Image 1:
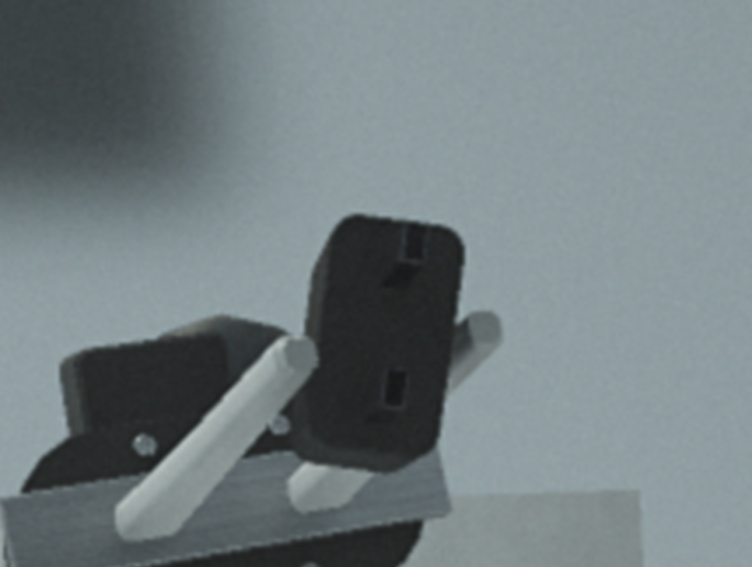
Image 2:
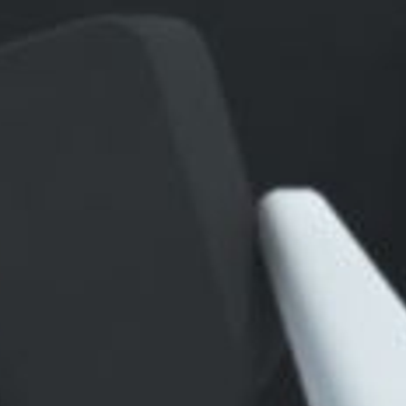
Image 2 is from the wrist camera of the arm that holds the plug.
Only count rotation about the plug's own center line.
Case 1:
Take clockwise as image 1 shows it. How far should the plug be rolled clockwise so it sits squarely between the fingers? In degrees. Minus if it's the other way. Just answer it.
-17.2
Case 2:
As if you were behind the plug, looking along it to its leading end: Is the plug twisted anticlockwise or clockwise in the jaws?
Anticlockwise
